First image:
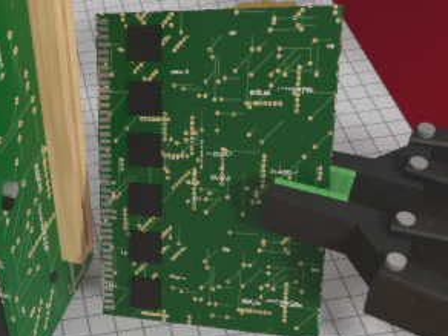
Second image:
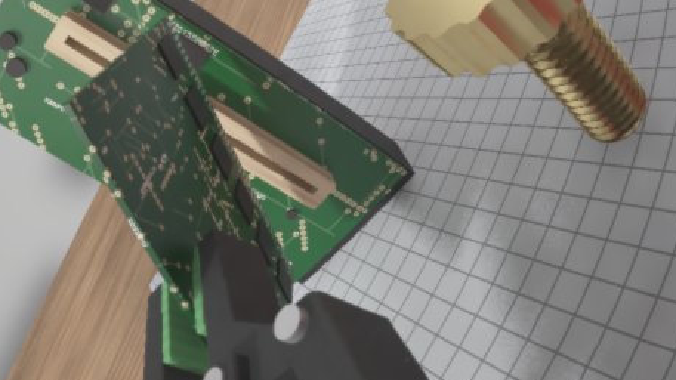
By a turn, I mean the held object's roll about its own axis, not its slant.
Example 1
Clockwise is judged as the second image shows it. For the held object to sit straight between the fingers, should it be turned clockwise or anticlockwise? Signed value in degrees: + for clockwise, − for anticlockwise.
-29.0

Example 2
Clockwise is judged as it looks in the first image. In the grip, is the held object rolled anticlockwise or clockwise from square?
clockwise

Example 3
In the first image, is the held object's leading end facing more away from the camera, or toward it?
away

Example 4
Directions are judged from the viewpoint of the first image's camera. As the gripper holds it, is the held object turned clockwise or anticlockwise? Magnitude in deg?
clockwise, 29.0 deg

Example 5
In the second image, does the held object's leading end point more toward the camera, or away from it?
away
